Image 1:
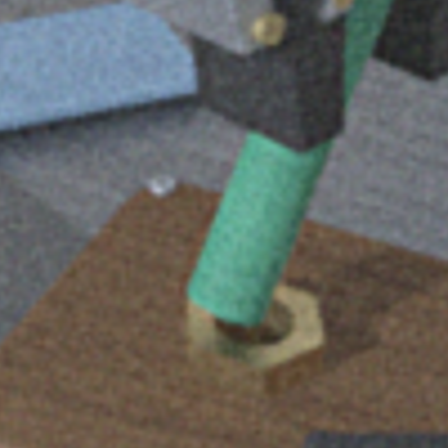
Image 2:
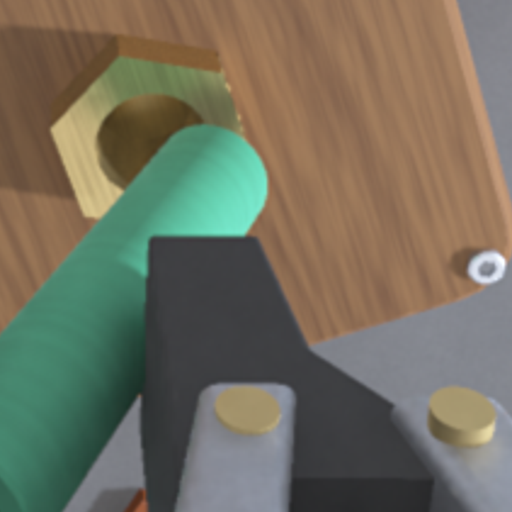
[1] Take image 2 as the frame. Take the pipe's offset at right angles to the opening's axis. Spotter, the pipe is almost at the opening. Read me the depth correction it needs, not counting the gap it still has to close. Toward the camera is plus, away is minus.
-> +2.2 mm

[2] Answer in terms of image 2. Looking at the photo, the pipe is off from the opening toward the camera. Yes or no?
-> No

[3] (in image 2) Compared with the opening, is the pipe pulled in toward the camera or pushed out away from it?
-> Pushed out

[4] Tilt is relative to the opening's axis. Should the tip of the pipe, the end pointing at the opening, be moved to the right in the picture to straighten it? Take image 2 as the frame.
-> No

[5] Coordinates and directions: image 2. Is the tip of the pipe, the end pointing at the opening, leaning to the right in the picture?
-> Yes

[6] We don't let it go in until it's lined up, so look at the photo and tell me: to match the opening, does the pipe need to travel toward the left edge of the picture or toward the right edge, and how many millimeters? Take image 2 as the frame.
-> Toward the left edge, 6.0 mm

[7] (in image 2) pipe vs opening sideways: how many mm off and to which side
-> 6.0 mm, right

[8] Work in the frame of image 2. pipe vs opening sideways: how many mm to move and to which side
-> 6.0 mm, left

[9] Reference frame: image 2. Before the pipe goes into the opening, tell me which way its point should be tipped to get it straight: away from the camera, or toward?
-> Toward
